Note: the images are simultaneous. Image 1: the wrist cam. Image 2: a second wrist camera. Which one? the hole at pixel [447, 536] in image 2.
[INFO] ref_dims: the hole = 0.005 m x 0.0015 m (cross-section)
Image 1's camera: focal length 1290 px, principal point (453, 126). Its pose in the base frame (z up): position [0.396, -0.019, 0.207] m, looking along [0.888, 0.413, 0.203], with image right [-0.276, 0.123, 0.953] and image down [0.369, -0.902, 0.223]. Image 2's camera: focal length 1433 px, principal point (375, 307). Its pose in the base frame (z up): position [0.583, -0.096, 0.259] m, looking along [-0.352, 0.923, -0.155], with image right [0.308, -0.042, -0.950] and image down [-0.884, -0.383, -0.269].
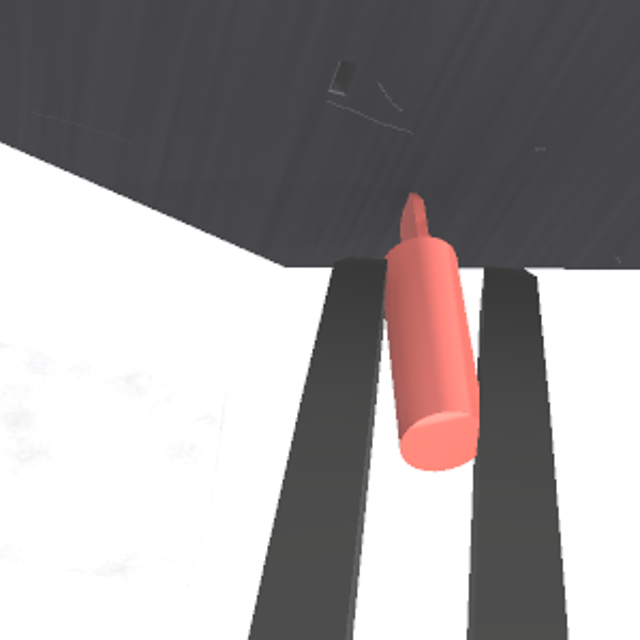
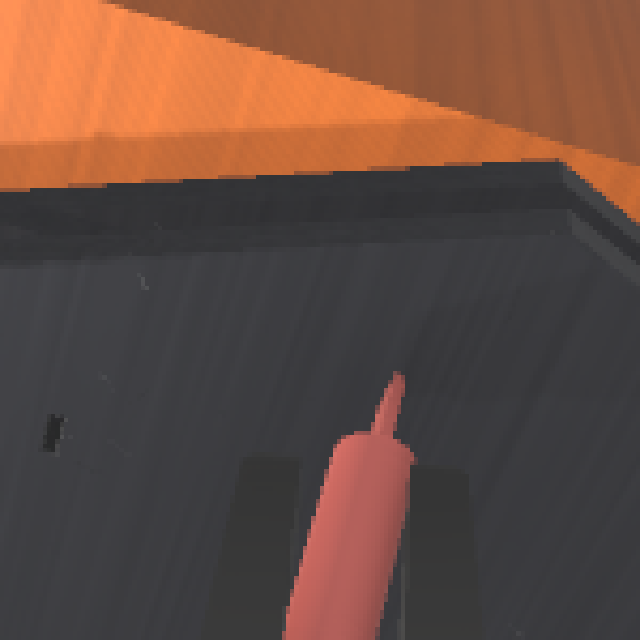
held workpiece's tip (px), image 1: (409, 202)
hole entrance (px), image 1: (342, 78)
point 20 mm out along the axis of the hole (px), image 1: (317, 253)
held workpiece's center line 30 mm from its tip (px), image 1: (440, 423)
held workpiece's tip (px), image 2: (395, 382)
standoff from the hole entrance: 0.6 mm
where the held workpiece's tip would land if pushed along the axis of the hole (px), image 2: (395, 379)
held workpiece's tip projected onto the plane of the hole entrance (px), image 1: (410, 198)
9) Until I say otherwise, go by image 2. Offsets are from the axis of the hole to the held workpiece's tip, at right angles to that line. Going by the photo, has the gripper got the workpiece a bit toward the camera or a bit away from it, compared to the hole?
A bit toward the camera, 21.2 mm.
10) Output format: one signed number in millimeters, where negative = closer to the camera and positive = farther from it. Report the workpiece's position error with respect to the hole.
-21.2
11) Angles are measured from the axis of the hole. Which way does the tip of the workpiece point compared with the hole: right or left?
Right
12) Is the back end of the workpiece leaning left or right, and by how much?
Left, 11°
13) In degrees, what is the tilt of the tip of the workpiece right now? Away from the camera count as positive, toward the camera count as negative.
-13°
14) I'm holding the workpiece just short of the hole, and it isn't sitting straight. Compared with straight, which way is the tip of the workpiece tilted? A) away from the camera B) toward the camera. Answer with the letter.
B
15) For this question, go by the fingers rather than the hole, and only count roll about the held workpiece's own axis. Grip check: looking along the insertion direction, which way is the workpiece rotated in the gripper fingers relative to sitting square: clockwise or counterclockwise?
Clockwise
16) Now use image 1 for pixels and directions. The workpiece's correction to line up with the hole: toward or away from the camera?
Toward
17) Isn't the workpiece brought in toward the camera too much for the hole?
No
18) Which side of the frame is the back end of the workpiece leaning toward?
Right
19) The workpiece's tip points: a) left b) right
a
